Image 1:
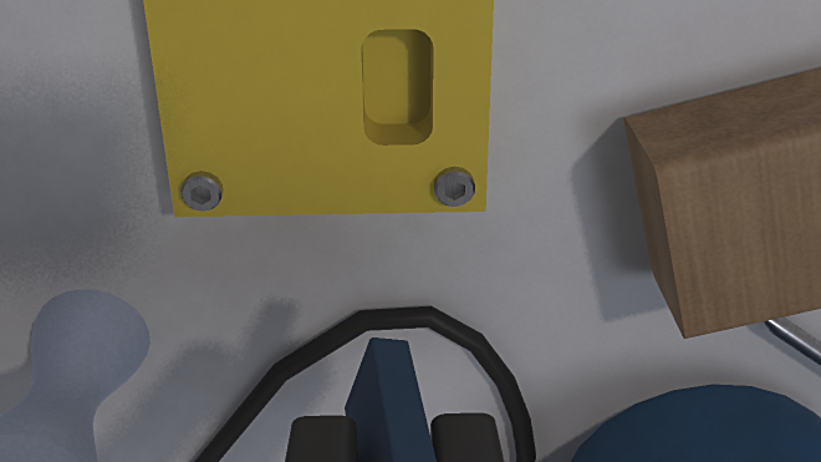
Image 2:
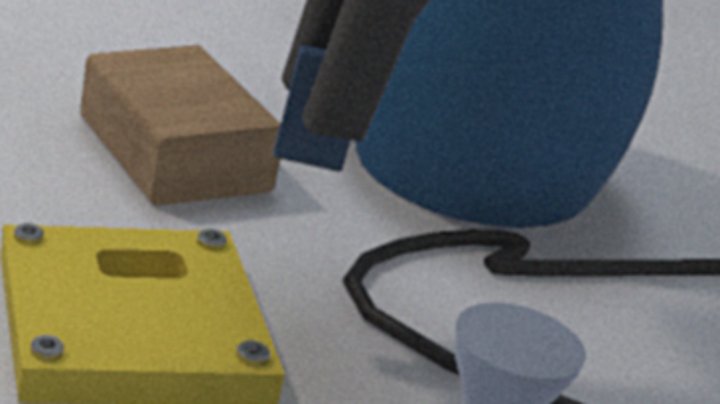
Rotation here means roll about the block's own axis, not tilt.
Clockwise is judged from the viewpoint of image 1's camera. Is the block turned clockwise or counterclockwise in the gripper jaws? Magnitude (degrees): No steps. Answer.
17° clockwise
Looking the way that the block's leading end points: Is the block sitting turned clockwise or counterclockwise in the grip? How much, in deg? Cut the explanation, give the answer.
17° clockwise
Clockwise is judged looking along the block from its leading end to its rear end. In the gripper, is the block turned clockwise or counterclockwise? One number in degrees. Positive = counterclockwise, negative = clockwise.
+17
